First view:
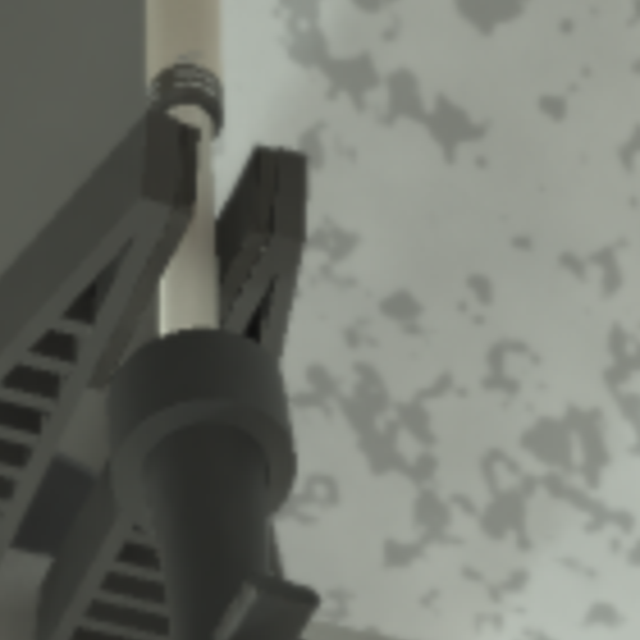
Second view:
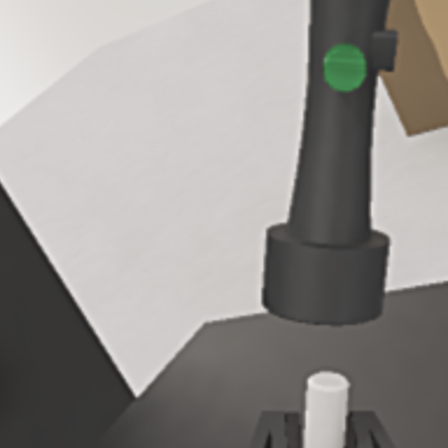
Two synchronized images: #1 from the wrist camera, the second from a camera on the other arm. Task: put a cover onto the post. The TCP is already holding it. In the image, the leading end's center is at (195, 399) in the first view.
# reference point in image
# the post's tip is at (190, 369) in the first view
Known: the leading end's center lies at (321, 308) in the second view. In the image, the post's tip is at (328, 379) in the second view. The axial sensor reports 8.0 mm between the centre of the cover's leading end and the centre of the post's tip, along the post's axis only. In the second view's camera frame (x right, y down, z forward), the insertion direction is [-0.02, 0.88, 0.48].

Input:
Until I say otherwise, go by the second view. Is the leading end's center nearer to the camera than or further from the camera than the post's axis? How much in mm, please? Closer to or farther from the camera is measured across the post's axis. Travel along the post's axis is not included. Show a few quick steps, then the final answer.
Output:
The second view: leading end at (321, 308), post at (328, 379)
The first view: leading end at (195, 399), post at (190, 369)
Let g be the gap along the axis, d the offset away from the second view's camera, and s the offset to the right in the second view
s ≈ -1.4 mm
In the second view it looks 8.9 mm out along the axis: 0.91 g + 0.42 d = 8.9
In the first view it looks 2.5 mm out along the axis: 0.68 g - 0.66 d + 0.33 s = 2.5
Solving: g = 8.0 mm, d = 3.8 mm
So: Further, 3.8 mm
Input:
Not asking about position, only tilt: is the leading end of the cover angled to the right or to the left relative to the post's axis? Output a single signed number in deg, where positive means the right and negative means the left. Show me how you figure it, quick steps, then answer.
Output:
Leading end at (321, 308)
30 mm back along its center line: (344, 58)
If it were straight, that would be at (337, 61)
The difference has a component of 6.1 px to the right
At about 8.78 px/mm, that's 6.1 / 8.78 = 0.7 mm
Its back end leans asin(0.7 / 30) = 1° that way, so its leading end points to the left
So: -1
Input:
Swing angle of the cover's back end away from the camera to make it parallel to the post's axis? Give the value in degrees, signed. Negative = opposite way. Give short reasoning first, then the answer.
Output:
If it were straight, the cover would be seen about 68° from end-on
It's seen about 74° from end-on
Its back end leans 74 - 68 = 6° further from the camera, so its leading end points nearer to the camera
So: -6
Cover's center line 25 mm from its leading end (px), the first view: (220, 606)
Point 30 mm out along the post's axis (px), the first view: (194, 630)
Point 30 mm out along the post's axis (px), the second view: (345, 141)
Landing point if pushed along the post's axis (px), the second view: (317, 366)
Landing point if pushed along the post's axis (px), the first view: (194, 333)
